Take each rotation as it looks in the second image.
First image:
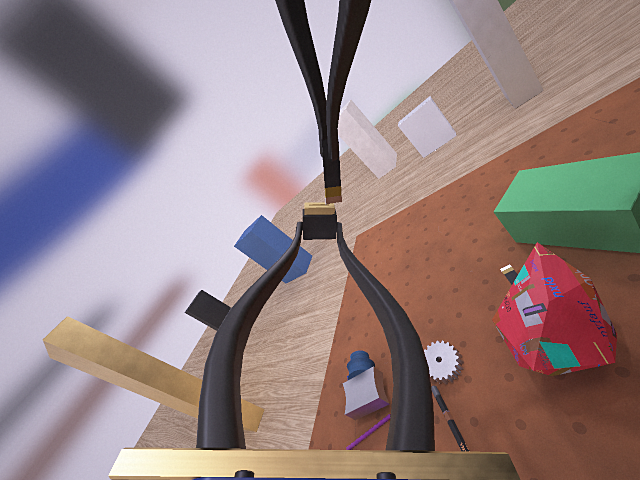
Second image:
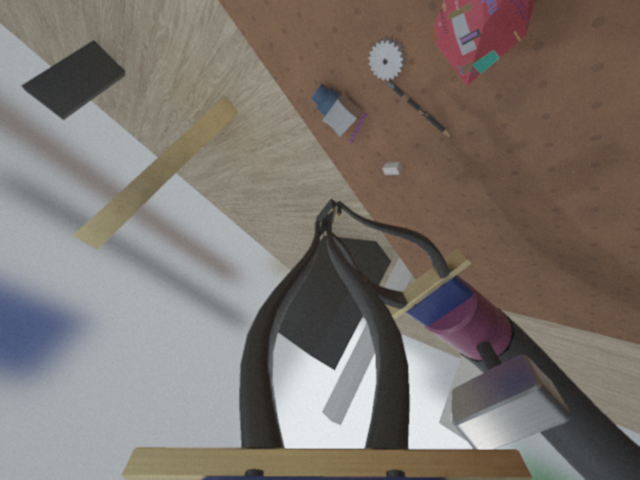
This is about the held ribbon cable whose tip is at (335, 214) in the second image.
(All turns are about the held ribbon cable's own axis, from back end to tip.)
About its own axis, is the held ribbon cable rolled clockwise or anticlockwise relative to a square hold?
clockwise
